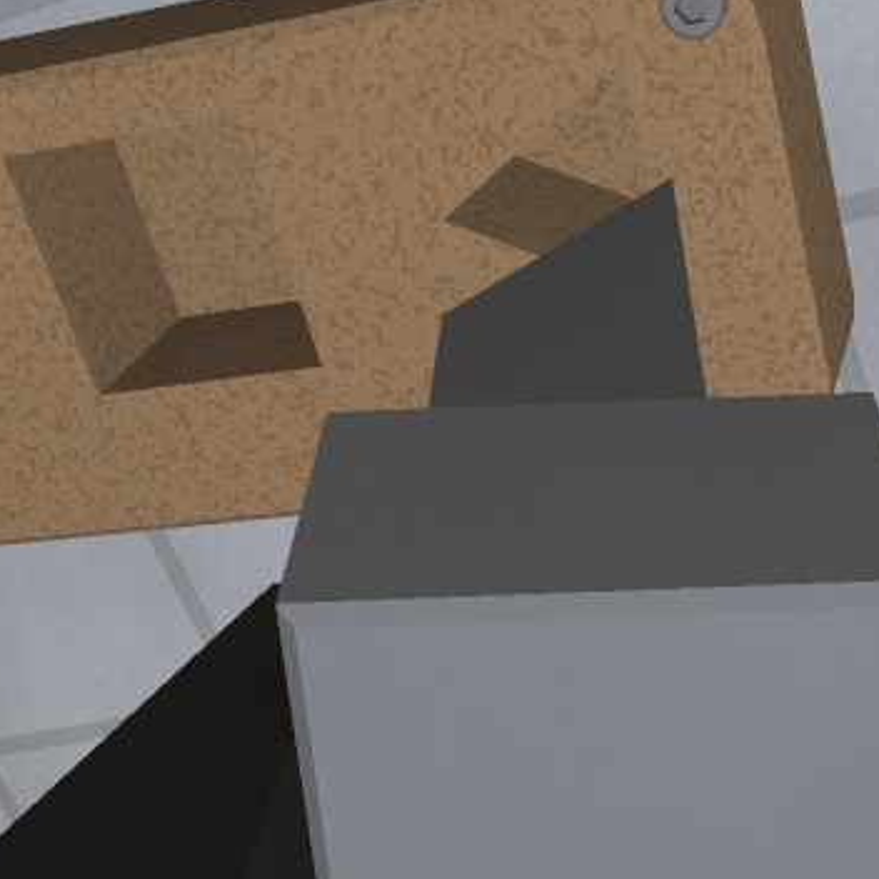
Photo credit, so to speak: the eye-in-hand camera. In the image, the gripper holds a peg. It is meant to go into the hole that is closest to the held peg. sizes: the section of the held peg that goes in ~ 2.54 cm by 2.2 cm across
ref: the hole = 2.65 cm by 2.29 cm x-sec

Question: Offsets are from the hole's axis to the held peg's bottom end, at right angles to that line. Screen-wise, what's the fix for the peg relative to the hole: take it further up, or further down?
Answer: Take it further up on the screen.
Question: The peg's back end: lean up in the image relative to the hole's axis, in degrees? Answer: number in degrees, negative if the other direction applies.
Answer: 1.7
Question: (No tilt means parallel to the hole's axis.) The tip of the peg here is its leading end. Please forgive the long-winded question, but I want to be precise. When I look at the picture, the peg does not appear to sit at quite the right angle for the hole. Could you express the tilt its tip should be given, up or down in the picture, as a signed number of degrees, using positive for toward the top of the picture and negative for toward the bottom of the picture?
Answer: +1.7°
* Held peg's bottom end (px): (596, 309)
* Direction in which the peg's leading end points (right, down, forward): [-0.02, -0.50, 0.87]
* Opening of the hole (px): (579, 199)
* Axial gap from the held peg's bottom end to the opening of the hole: 16.1 mm
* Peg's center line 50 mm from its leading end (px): (607, 584)
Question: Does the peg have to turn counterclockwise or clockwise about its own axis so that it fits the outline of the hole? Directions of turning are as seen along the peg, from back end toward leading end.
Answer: Counterclockwise
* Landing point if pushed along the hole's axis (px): (633, 245)
